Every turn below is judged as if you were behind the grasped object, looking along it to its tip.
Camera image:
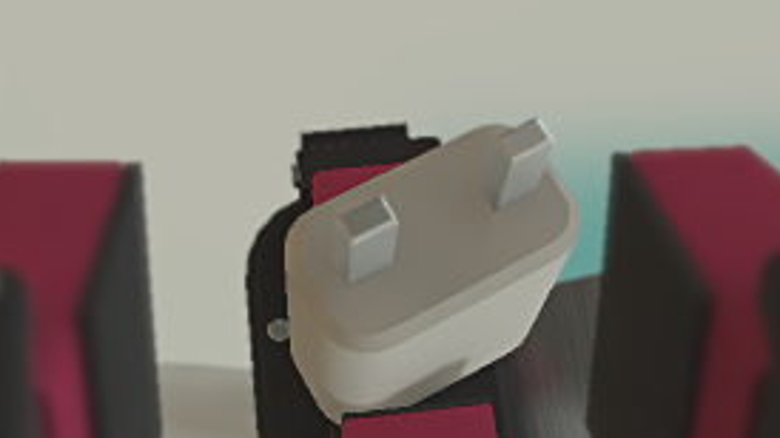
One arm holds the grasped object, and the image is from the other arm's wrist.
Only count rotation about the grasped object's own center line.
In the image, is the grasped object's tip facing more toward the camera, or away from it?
toward
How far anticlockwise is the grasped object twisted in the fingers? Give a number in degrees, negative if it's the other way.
-22
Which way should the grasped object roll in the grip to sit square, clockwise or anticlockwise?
anticlockwise
